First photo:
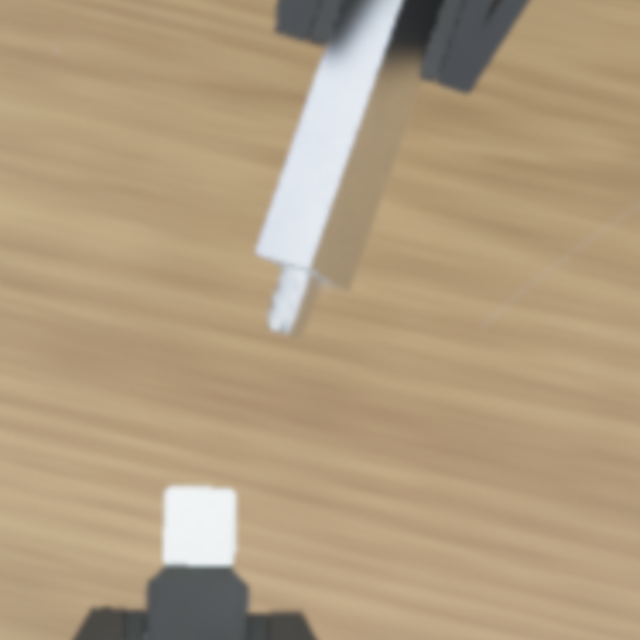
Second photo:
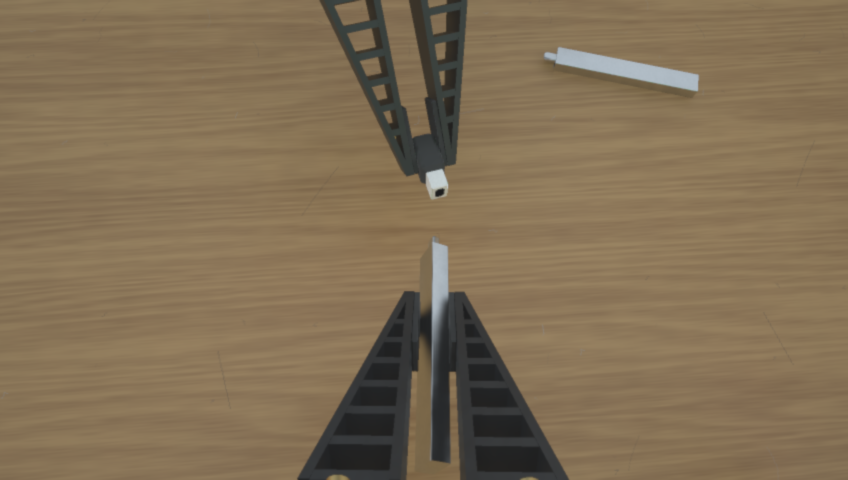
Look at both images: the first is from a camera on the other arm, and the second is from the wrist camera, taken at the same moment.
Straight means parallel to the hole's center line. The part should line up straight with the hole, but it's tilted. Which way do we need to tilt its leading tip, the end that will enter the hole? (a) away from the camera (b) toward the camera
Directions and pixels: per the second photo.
b
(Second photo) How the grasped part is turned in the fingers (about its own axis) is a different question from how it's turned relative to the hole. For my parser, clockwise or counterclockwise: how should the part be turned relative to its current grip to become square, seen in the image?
counterclockwise
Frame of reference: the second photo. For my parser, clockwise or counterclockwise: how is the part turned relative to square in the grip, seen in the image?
clockwise
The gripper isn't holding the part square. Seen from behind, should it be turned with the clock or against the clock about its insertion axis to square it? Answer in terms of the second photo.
It should be turned against the clock.
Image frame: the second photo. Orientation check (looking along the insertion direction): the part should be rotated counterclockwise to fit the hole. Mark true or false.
True
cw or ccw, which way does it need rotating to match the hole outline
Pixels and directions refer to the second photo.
ccw
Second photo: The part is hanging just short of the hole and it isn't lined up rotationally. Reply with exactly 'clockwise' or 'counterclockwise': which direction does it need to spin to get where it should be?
counterclockwise
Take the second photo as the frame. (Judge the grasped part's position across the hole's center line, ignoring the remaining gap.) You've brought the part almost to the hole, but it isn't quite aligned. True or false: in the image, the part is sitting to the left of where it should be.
True
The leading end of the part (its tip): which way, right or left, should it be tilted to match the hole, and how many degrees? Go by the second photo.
Left, 14°
